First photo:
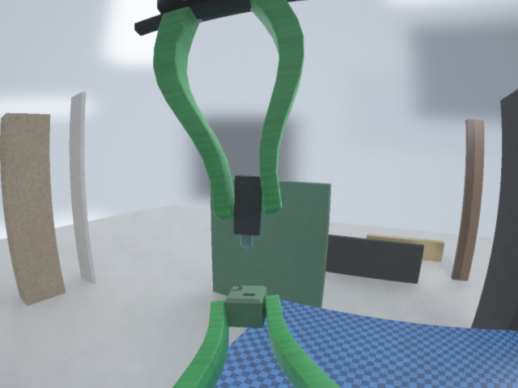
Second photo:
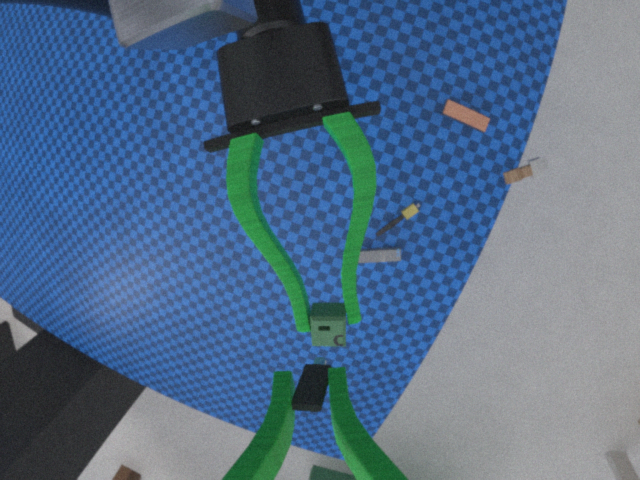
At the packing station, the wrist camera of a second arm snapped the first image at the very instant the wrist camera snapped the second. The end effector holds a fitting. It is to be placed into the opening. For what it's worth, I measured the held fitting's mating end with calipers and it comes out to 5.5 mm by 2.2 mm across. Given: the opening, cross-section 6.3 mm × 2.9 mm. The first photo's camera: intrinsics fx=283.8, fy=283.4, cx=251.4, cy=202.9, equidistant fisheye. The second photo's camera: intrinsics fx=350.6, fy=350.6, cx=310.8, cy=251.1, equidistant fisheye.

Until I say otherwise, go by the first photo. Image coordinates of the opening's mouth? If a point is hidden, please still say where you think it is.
(248, 294)

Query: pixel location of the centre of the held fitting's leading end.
(246, 248)

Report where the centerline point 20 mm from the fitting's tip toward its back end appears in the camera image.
(247, 208)

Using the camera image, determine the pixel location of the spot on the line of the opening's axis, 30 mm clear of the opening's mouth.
(245, 237)

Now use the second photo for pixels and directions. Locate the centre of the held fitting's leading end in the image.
(321, 358)

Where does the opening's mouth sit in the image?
(324, 328)

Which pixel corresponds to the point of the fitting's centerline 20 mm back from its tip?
(312, 384)

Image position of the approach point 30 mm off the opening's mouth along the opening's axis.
(320, 365)

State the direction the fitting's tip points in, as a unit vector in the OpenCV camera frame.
[0.20, -0.30, 0.93]

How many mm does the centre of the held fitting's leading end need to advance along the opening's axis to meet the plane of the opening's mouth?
24.6 mm

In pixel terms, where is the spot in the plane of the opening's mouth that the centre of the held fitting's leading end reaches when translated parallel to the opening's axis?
(324, 328)

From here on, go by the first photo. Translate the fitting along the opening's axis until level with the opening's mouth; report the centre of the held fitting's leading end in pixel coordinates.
(249, 294)

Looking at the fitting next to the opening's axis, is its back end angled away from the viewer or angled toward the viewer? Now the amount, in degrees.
Toward, 5.4°

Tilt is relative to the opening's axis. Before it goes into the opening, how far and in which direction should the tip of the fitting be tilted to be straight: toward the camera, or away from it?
5.4° toward the camera

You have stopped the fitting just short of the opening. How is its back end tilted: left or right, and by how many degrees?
Right, 5.2°

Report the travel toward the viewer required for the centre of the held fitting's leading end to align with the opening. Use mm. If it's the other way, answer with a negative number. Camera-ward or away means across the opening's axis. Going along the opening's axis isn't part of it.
0.3
